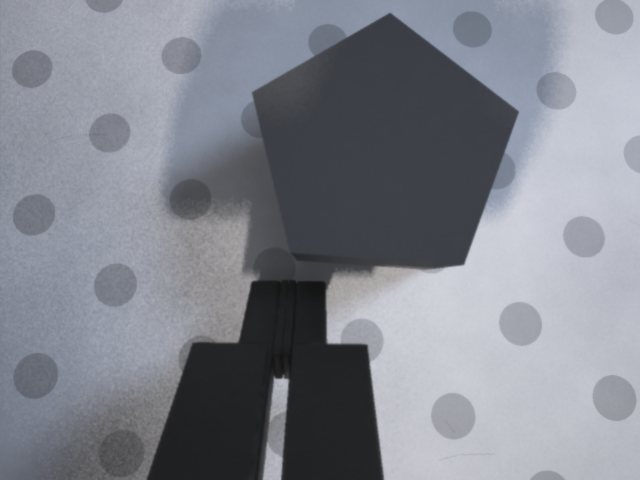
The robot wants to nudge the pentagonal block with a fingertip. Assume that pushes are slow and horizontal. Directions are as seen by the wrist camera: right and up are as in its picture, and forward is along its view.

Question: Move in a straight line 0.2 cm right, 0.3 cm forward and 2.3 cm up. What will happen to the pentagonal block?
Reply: It slides, and turns clockwise by about 10° (seen from above).

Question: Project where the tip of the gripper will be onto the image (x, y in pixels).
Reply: (296, 228)

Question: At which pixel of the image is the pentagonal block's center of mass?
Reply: (373, 163)

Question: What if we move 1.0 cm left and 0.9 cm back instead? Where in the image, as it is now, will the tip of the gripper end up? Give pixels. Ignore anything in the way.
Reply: (259, 295)

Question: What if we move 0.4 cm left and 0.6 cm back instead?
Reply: (277, 293)
